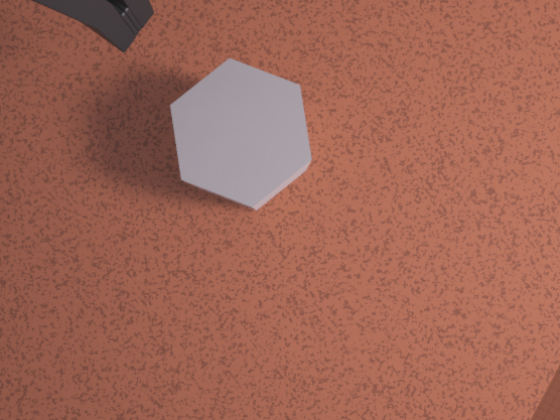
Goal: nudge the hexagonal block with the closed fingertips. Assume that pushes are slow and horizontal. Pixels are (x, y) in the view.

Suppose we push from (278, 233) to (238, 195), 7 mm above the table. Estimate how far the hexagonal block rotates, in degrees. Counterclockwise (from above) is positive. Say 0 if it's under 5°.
-16
